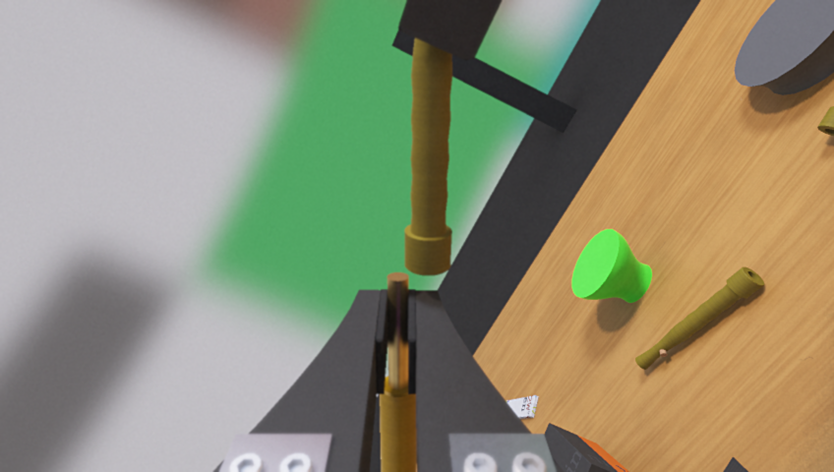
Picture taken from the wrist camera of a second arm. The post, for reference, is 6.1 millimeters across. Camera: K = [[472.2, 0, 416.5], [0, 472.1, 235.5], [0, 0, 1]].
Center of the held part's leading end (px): [427, 265]
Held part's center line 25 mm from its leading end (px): [429, 179]
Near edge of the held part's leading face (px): [428, 276]
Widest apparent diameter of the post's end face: 21 px
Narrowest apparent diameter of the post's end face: 9 px
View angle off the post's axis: 66.5 degrees
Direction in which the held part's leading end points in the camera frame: [-0.01, 0.91, 0.41]
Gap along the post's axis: 3 mm
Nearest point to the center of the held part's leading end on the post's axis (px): [397, 265]
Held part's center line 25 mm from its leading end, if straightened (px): [429, 177]
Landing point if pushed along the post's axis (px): [427, 276]
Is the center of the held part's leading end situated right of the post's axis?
Yes
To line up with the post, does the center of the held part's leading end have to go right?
No
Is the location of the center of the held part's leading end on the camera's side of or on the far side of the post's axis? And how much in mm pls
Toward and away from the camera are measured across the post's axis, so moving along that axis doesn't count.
0 mm
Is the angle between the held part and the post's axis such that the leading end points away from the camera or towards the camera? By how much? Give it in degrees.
5.5 degrees away
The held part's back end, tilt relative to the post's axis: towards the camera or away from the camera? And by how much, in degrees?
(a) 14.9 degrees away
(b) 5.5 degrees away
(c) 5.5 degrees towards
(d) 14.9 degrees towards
c
